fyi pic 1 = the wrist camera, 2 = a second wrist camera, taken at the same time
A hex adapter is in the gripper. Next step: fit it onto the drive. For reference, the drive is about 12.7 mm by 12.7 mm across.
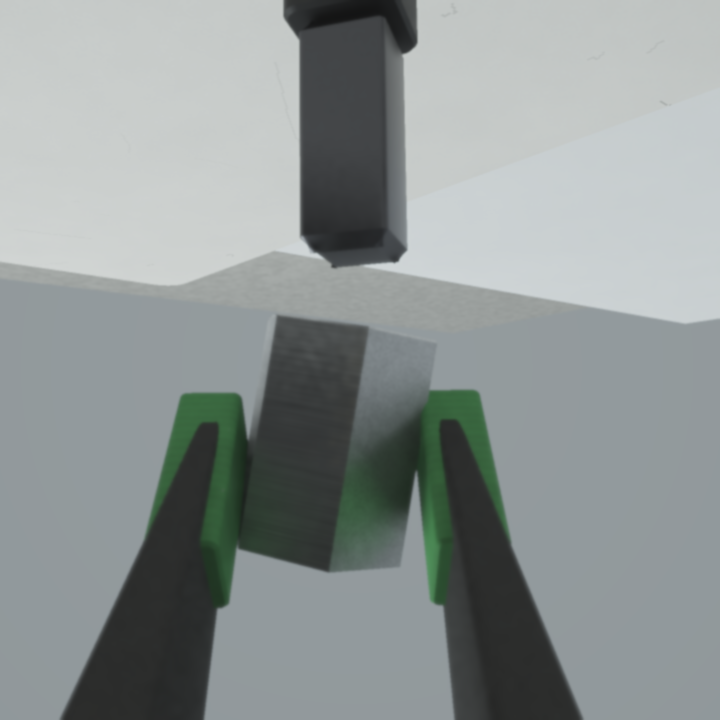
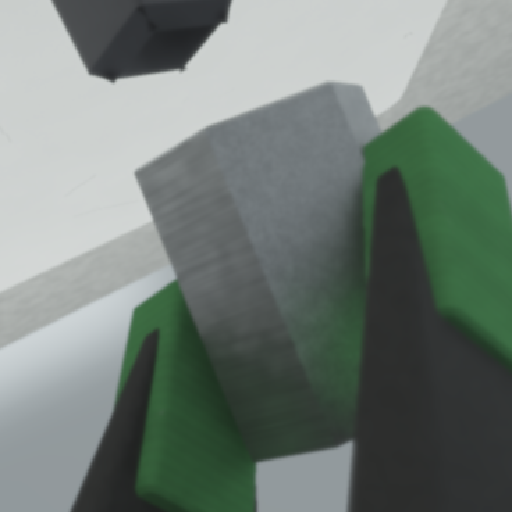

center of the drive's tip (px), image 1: [355, 258]
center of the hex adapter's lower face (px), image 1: [349, 328]
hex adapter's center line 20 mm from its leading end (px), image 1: [328, 456]
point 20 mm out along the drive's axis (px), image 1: [357, 398]
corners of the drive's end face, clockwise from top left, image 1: [308, 252], [381, 245], [400, 263], [332, 269]
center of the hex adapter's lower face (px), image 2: [250, 125]
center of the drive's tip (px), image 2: [169, 51]
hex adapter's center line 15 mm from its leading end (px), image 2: [302, 249]
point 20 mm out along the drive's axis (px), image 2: [257, 216]
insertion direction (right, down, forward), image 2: [-0.48, -0.85, 0.22]
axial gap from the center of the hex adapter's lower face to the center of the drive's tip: 8 mm
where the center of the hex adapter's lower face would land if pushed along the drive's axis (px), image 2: [216, 62]
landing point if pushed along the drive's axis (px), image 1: [349, 274]
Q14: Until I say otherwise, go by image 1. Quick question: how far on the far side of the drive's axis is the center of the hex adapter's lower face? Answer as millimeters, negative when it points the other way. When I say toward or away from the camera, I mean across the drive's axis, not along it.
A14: 10
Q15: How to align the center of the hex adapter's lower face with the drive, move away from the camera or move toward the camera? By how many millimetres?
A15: toward, 10 mm
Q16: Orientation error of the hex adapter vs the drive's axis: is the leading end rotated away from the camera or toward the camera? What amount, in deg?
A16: toward, 6°
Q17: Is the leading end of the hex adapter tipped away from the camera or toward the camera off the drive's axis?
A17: toward
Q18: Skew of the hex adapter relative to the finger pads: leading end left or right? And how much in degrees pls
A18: right, 10°
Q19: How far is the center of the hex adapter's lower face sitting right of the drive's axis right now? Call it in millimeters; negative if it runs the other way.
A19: -1
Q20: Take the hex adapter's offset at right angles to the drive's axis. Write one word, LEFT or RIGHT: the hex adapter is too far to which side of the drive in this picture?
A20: LEFT
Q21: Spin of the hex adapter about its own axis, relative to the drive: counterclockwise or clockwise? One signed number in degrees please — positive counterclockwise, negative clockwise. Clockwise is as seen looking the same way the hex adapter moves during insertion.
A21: 1
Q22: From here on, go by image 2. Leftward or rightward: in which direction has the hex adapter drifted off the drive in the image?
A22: Rightward
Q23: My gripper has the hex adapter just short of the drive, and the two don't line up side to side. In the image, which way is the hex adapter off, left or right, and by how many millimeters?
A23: Right, 4 mm
